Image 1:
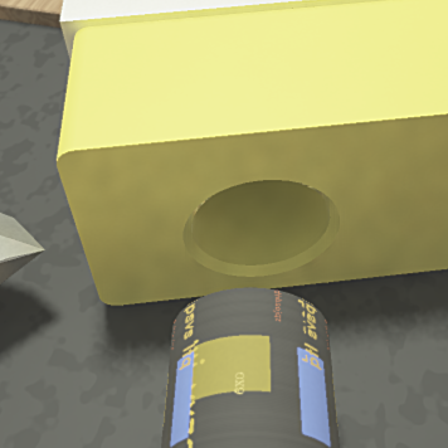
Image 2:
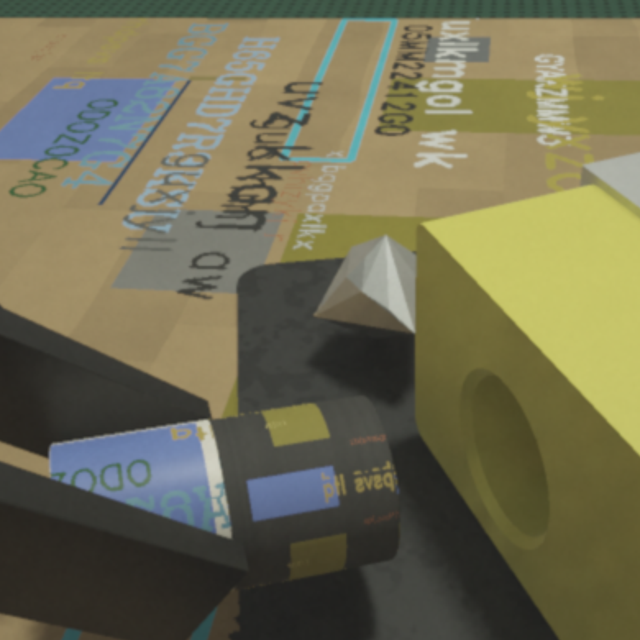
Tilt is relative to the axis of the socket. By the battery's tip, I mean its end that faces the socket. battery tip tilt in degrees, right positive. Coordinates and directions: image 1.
6
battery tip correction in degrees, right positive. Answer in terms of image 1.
-6
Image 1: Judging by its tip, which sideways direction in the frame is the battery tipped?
Right
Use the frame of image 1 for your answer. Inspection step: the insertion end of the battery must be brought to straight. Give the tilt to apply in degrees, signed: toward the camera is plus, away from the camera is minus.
3°
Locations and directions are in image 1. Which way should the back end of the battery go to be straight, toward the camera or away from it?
Away from the camera, by 3°.
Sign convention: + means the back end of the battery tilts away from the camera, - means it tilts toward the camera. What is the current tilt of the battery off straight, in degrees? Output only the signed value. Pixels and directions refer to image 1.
-3
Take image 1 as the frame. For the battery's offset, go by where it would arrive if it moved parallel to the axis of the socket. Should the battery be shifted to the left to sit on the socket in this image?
No
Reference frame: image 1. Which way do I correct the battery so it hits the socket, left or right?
right
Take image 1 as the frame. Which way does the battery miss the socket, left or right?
left
